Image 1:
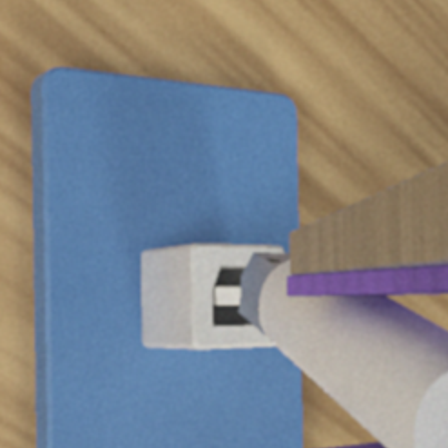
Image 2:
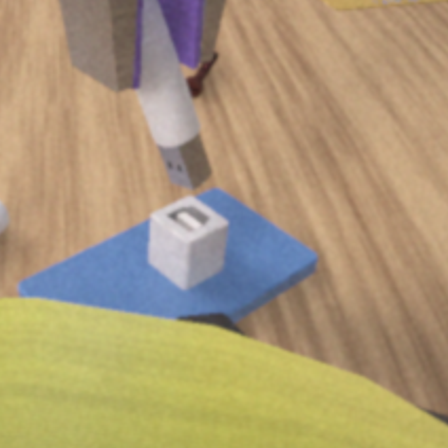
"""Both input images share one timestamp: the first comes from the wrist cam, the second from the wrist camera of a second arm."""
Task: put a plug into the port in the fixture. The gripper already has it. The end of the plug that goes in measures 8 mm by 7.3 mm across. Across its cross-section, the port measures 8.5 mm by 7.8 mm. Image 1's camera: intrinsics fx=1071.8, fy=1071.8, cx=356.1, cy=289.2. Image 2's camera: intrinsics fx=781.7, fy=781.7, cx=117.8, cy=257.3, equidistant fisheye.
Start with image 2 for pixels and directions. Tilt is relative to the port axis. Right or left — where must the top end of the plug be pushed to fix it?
It must be pushed to the right.
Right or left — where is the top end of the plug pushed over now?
It is pushed over to the left.
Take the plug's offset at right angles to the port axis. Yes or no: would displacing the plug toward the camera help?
Yes
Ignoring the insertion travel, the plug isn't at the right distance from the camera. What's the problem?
It's too far from the camera.
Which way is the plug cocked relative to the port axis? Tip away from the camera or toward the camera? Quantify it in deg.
1.8° toward
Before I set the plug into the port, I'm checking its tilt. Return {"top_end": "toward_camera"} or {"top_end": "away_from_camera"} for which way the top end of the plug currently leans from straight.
{"top_end": "away_from_camera"}
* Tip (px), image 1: [272, 282]
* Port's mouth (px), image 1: [241, 295]
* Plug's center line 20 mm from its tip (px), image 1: [325, 320]
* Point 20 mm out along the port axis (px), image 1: [331, 292]
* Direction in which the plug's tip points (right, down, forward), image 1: [-0.34, -0.20, 0.92]
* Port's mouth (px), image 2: [189, 217]
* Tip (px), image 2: [193, 179]
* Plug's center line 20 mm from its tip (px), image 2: [167, 103]
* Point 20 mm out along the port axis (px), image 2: [196, 145]
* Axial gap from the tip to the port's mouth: 10 mm
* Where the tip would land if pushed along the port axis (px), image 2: [190, 212]
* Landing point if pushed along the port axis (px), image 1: [232, 284]
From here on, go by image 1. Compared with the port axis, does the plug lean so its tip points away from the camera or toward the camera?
Away
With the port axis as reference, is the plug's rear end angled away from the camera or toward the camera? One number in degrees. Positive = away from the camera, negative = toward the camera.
-16.8
